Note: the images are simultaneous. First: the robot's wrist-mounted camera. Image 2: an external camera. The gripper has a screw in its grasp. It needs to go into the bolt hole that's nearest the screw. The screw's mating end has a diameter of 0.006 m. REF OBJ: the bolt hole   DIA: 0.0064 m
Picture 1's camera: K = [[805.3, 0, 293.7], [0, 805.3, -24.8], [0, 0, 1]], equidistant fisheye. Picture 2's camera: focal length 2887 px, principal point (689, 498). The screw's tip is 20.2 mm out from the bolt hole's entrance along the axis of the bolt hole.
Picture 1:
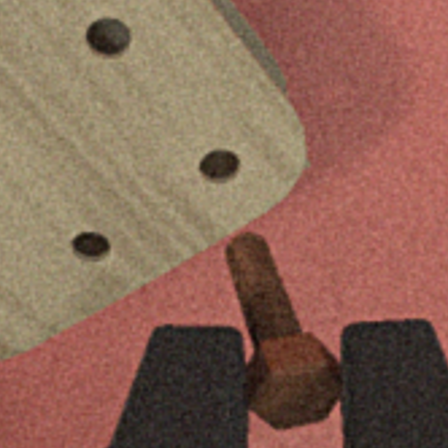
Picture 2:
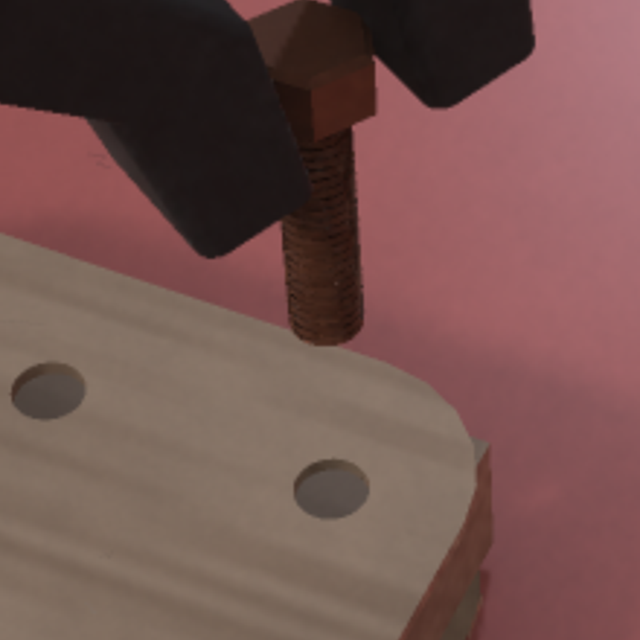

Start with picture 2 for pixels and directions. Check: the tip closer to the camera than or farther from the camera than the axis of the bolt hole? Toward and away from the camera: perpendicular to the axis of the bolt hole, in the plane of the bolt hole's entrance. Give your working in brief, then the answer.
Picture 2: tip at (327, 322), bolt hole at (331, 488)
Picture 1: tip at (246, 249), bolt hole at (220, 167)
Let g be the gap along the axis, d the offset away from picture 2's camera, and s the offset to the right in picture 2
s ≈ 1.0 mm
In picture 2 it looks 13.0 mm out along the axis: 0.61 g + 0.79 d = 13.0
In picture 1 it looks 11.3 mm out along the axis: 0.57 g - 0.69 d + 0.45 s = 11.3
Solving: g = 20.1 mm, d = 0.9 mm
So: farther

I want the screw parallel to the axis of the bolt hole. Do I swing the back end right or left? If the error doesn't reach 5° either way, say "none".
none

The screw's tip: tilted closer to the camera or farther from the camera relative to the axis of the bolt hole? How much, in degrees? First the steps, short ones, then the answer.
Tip at (327, 322)
20 mm back along its center line: (312, 125)
If it were straight, that would be at (309, 144)
The difference has a component of 19.7 px farther from the camera
At about 9.79 px/mm, that's 19.7 / 9.79 = 2.0 mm
Its back end leans asin(2.0 / 20) = 6° that way, so its tip points closer to the camera
So: closer, 6°
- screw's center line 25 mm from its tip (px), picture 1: (292, 380)
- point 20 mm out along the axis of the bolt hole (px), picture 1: (236, 251)
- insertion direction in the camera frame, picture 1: [-0.18, -0.35, 0.92]
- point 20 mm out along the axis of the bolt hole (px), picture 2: (315, 334)
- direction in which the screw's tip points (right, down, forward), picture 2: [-0.04, 0.68, 0.73]
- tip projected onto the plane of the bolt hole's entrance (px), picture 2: (342, 479)
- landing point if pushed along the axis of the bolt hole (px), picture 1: (228, 164)

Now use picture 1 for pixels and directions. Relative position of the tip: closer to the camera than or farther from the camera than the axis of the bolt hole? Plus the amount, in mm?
closer, 0.2 mm
